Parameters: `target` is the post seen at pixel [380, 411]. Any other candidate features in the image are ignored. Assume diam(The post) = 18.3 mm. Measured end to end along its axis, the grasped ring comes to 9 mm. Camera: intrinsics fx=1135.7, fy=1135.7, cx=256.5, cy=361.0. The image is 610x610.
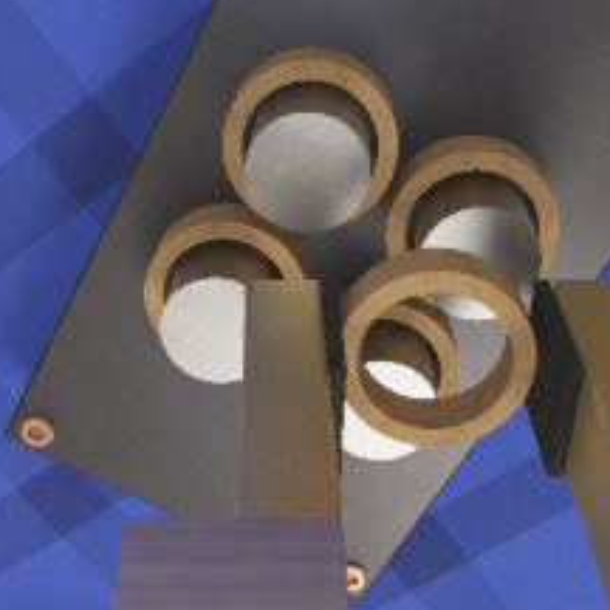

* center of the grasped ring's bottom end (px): (431, 334)
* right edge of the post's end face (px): (437, 407)
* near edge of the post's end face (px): (375, 362)
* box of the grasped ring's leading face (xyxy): [336, 247, 527, 415]
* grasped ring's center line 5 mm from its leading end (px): (433, 350)
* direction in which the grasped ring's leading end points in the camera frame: [0.08, -0.47, 0.88]
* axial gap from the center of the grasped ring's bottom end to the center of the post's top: 12 mm
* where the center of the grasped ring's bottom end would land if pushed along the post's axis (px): (426, 300)
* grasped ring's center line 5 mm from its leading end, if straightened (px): (433, 350)
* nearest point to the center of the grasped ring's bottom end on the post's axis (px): (381, 450)
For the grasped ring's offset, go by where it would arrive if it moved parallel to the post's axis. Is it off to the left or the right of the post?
right
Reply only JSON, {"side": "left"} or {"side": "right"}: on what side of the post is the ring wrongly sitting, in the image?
{"side": "right"}
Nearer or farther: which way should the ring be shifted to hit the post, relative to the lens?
Farther
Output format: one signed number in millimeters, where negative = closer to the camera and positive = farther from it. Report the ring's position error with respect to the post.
-19
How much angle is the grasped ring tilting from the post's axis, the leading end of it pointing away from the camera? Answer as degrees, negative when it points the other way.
0
